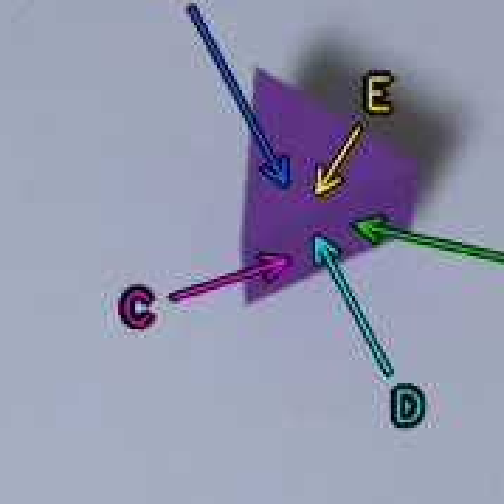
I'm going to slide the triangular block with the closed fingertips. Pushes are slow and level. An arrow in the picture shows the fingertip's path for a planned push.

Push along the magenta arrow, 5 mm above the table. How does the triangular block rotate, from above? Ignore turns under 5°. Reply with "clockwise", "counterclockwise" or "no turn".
counterclockwise
